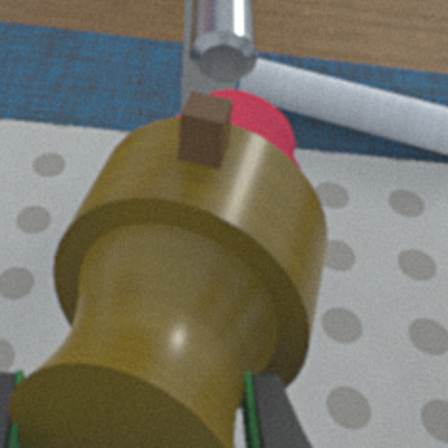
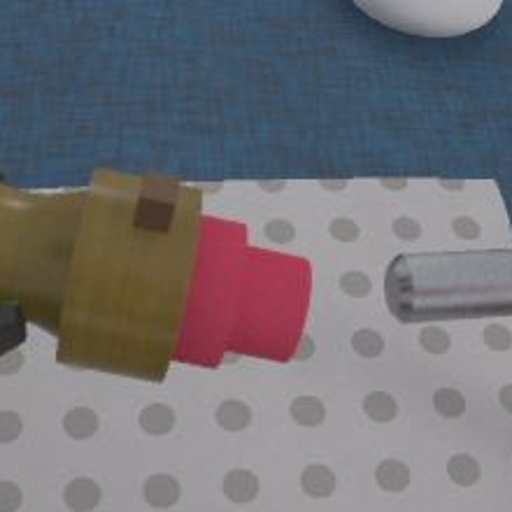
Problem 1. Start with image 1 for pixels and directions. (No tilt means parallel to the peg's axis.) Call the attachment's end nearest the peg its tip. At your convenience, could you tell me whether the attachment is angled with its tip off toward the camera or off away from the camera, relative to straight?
Away

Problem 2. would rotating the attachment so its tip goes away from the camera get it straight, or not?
no

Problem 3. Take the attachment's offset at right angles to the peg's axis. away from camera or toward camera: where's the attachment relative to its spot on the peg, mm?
away from camera, 0.8 mm

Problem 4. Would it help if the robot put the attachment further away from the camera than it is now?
No

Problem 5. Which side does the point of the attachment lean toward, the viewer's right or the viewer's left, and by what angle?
The viewer's right, 13°

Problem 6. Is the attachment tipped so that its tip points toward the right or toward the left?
Its tip points toward the right.

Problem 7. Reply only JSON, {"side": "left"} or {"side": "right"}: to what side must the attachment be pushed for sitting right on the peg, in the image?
{"side": "left"}
